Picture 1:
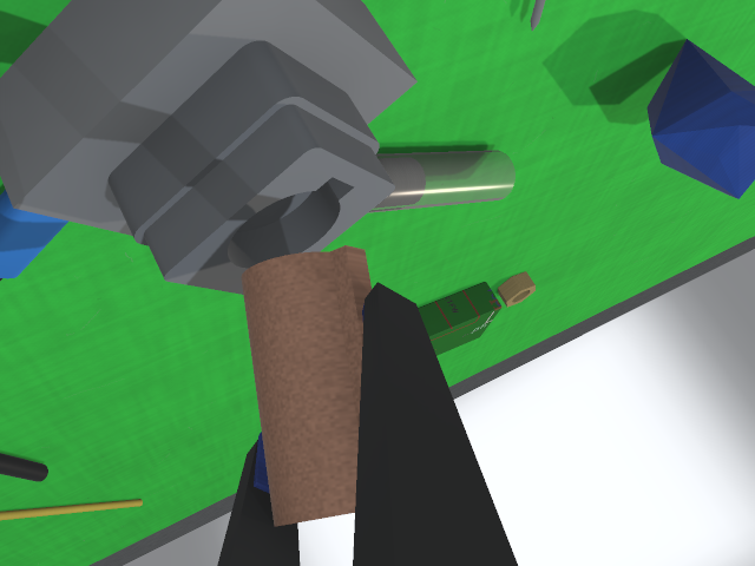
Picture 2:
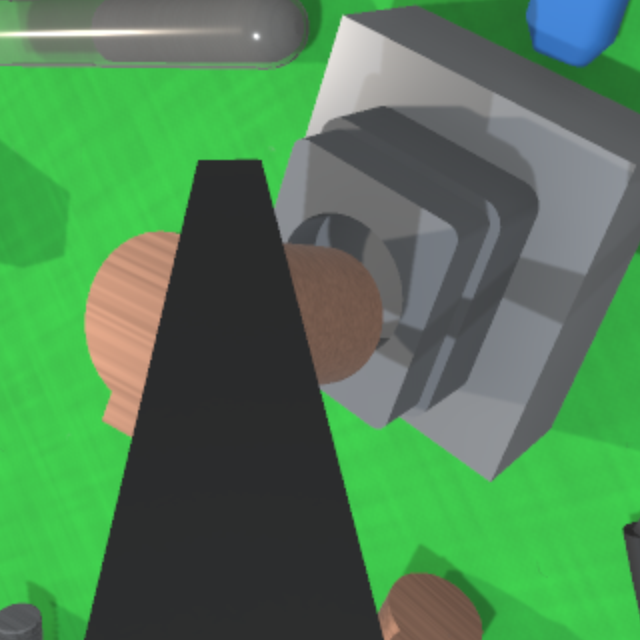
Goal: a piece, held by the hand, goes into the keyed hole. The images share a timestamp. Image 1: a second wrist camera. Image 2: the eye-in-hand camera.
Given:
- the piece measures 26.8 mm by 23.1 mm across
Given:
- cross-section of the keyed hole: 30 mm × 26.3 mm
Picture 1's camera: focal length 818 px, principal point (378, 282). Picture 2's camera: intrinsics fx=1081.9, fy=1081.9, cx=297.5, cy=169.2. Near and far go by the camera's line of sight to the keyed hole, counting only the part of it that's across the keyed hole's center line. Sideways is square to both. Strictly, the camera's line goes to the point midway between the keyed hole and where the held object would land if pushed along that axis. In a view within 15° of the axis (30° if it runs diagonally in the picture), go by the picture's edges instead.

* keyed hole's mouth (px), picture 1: (285, 231)
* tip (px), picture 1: (298, 270)
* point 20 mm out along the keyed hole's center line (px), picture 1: (327, 308)
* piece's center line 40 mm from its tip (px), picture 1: (328, 469)
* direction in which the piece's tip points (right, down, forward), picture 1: [-0.17, -0.95, 0.26]
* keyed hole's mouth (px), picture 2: (339, 284)
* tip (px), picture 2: (319, 314)
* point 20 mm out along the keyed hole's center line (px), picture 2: (269, 317)
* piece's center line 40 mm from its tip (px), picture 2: (192, 319)
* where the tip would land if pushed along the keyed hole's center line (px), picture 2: (356, 296)
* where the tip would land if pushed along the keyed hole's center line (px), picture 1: (274, 227)

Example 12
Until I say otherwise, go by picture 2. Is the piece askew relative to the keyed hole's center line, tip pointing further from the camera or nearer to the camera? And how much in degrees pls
further, 17.4°

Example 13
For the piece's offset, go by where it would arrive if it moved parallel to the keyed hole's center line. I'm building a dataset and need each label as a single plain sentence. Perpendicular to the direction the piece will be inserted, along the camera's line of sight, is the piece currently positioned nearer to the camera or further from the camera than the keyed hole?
It is positioned nearer to the camera.

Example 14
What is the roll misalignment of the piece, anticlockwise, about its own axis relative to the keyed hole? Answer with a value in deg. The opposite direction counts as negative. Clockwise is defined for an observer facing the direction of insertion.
8.9

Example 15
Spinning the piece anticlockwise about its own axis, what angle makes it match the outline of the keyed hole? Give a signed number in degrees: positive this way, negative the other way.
-8.9

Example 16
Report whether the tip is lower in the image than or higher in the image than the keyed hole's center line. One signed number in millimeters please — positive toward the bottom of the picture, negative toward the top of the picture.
3.2
